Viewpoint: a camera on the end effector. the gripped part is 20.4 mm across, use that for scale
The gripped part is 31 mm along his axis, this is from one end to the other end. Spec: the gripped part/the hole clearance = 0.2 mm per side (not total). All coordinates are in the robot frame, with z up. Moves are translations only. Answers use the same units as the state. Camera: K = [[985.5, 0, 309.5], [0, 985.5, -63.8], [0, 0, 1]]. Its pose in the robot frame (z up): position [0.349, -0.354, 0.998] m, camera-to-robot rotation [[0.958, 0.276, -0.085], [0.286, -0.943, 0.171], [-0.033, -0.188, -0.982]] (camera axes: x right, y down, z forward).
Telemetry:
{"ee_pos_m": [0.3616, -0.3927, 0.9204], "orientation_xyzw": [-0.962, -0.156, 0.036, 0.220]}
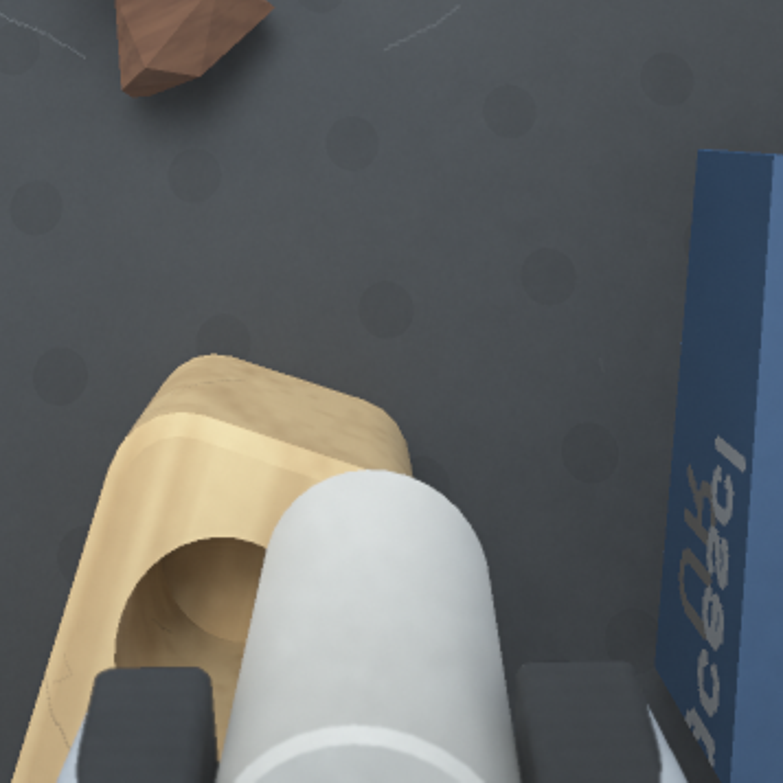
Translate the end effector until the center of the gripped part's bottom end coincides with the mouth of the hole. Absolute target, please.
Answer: [0.3502, -0.4062, 0.9122]
